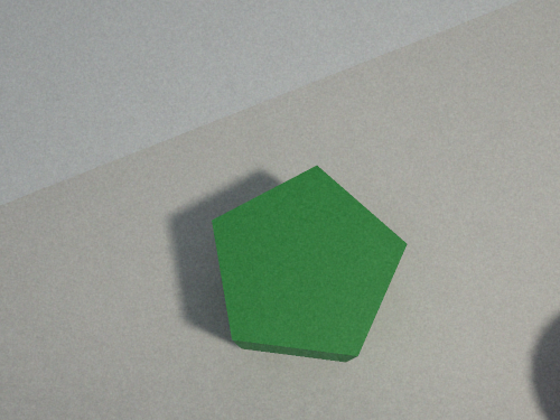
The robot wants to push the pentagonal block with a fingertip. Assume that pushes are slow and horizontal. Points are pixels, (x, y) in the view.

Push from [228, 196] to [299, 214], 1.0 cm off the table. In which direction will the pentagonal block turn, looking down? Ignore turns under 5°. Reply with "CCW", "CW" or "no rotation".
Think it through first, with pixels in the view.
In the view, it goes mostly right.
The center of mass is at [303, 274]. Projected to the push's height, it's at [302, 279].
The push's line passes above the center of mass.
Pushing right, above the center of mass, turns it clockwise.
Answer: CW
